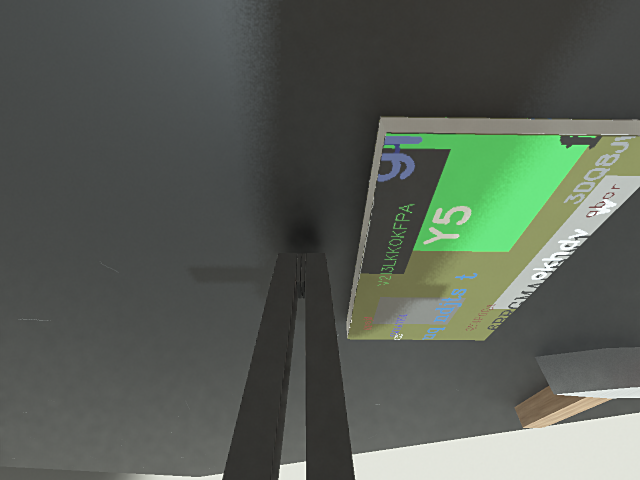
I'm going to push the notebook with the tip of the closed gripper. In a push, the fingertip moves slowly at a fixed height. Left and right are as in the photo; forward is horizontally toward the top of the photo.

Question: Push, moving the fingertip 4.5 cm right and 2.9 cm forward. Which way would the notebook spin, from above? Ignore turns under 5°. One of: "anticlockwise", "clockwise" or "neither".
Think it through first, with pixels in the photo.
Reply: The push goes from [302, 262] to [405, 221].
In the photo, it goes mostly right.
The center of mass is at [450, 266].
The push's line passes above the center of mass.
Pushing right, above the center of mass, turns it clockwise.
Answer: clockwise
